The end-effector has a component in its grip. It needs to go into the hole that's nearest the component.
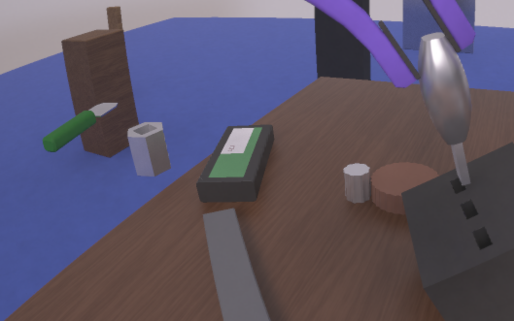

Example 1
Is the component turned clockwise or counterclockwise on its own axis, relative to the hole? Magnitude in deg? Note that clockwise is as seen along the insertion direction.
0°
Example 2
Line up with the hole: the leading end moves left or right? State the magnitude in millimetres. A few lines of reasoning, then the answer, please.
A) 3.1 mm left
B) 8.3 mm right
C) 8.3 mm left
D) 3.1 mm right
Leading end at [463, 179], hole at [458, 185]
Gap along the axis ≈ 1.8 mm
Pushed straight in, it lands at [465, 182]
Its miss has a component of 7.9 px right
Scale that way ≈ 2.56 px/mm
Offset = 7.9 / 2.56 = 3.1 mm
Answer: A
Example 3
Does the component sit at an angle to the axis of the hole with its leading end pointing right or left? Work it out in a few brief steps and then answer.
Leading end at [463, 179]
50 mm back along its center line: [437, 58]
If it were straight, that would be at [413, 66]
The difference has a component of 26.0 px right
At about 2.91 px/mm, that's 26.0 / 2.91 = 8.9 mm
Its back end leans asin(8.9 / 50) = 10° that way, so its leading end points left
Answer: Left
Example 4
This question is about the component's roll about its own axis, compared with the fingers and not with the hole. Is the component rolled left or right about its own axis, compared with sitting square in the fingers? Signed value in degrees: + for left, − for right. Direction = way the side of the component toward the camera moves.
0
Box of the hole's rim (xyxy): [450, 176, 466, 194]
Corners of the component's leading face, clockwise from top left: [457, 175], [465, 173], [470, 183], [462, 185]
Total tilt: 10°
